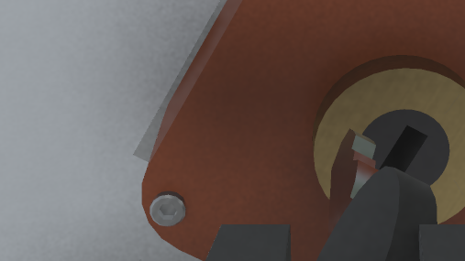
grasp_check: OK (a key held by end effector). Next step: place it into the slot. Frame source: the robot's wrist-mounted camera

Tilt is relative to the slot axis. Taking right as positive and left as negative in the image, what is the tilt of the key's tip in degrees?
4°
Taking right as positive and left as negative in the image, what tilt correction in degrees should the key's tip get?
-4°
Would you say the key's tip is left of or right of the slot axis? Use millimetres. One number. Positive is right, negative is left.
-5.7
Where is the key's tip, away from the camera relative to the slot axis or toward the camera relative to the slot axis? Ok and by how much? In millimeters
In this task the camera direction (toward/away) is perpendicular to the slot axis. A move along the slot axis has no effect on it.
toward, 9.3 mm
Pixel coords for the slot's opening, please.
(403, 152)
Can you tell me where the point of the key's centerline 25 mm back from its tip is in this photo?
(355, 250)
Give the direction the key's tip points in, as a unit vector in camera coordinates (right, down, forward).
[0.00, -0.28, 0.96]
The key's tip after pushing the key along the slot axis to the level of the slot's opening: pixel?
(348, 100)
